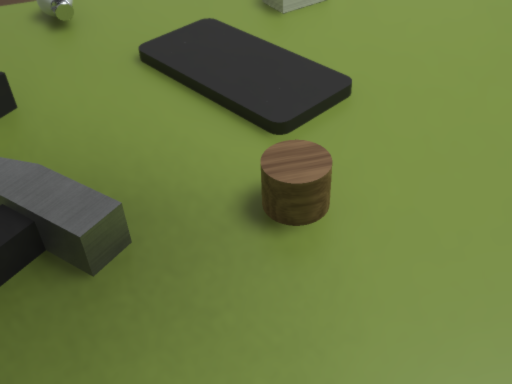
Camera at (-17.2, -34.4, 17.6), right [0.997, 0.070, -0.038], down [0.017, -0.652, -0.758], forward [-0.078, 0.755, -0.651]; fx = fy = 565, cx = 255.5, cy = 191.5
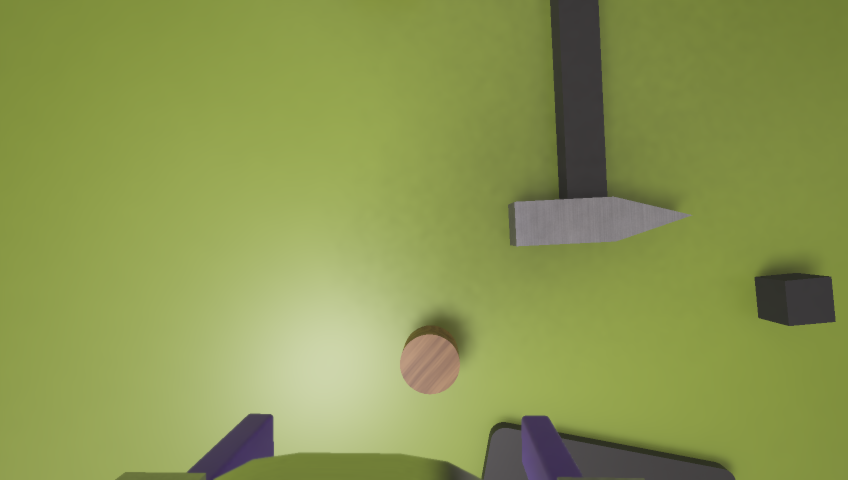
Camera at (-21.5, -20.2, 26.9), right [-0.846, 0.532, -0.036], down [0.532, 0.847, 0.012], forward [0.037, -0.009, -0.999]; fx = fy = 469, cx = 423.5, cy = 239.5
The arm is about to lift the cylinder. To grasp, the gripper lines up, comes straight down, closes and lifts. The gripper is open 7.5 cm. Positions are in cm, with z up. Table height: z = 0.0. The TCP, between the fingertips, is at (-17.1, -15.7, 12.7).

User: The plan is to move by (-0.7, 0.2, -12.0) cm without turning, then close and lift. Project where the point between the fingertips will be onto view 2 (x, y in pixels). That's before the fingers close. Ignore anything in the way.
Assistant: (429, 340)

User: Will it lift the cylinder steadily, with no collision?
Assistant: Yes.
